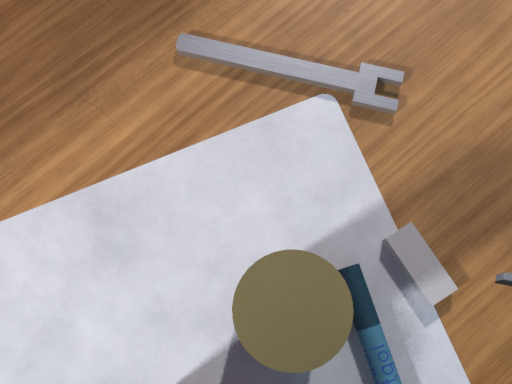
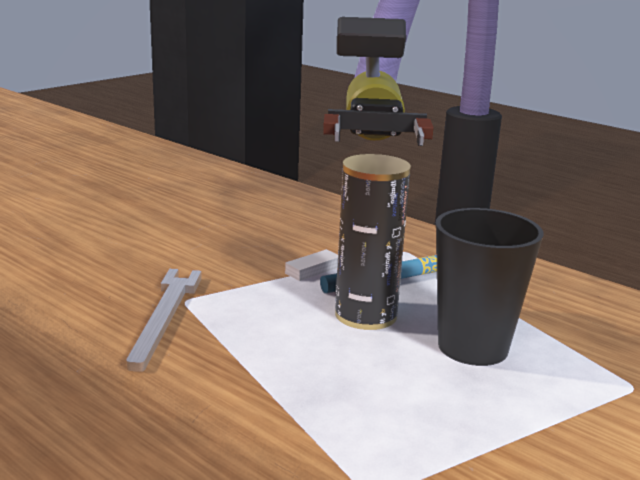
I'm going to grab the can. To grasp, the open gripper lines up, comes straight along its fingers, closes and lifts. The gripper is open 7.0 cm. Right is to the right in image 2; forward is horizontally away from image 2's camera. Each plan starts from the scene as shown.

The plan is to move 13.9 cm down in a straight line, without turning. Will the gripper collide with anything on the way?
Yes

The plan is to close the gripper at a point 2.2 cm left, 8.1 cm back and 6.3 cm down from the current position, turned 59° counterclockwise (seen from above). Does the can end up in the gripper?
No

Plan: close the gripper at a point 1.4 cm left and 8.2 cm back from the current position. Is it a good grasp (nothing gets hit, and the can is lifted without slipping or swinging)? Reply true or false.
true

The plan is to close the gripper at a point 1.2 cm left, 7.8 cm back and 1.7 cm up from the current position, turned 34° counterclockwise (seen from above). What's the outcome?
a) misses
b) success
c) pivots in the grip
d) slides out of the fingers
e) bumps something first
a

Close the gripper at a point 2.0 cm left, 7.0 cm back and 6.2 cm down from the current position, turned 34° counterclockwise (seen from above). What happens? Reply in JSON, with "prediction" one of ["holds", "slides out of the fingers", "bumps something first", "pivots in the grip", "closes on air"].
{"prediction": "slides out of the fingers"}

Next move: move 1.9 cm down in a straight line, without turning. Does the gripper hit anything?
No
